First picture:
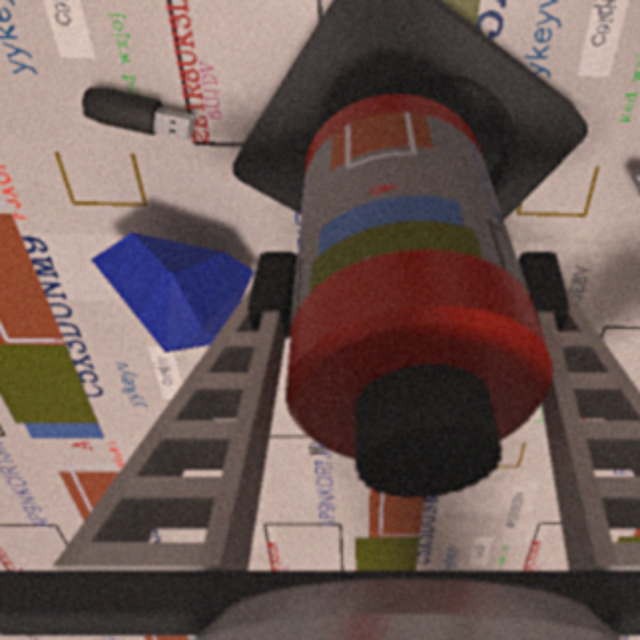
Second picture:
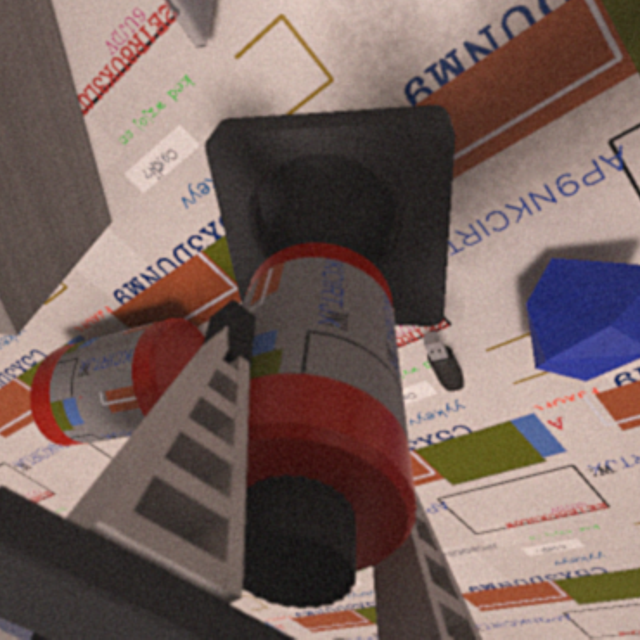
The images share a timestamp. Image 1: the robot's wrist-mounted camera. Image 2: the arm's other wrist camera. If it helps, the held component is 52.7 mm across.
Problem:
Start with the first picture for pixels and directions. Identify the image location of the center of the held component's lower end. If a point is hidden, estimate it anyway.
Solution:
[393, 169]
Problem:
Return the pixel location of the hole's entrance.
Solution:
[430, 155]
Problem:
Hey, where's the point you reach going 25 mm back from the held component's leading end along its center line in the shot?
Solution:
[400, 223]
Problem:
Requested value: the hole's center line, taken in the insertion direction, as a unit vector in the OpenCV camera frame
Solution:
[-0.03, -0.55, 0.83]
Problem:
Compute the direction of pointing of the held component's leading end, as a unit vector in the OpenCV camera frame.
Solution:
[-0.09, -0.63, 0.77]
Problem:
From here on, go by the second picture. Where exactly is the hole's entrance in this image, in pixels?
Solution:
[323, 224]
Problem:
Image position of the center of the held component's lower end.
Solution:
[319, 302]
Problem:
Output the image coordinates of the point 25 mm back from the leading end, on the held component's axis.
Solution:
[314, 348]
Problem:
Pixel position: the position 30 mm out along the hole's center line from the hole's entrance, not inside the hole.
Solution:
[315, 271]
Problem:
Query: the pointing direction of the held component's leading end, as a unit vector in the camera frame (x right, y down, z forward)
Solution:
[0.11, -0.44, 0.89]
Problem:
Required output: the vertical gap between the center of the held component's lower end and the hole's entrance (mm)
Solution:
27.8 mm
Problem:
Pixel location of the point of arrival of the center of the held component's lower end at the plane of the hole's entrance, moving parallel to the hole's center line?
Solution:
[326, 256]
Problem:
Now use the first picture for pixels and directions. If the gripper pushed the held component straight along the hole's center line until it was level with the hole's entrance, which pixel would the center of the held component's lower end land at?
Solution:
[393, 130]
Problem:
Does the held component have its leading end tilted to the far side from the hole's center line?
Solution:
No
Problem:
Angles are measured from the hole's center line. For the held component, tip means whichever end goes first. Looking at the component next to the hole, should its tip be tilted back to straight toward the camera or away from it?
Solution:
Its tip should be tilted back away from the camera.
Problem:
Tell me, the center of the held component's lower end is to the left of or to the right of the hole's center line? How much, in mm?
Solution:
Left, 12.2 mm
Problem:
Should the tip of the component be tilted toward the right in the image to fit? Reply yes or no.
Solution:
yes
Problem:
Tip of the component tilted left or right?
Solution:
Left
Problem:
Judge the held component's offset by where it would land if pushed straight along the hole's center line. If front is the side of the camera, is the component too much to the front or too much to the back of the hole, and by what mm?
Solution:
Too much to the front, 10.8 mm.
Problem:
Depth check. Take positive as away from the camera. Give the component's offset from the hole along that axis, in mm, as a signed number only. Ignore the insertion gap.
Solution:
-10.8
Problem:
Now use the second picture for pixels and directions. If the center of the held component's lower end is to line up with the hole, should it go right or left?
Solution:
Left
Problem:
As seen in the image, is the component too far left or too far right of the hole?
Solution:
Too far right
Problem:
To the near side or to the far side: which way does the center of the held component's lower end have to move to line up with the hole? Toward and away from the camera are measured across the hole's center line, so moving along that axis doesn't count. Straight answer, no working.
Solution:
Near side
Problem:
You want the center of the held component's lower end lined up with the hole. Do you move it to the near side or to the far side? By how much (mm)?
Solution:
Near side, 16.0 mm
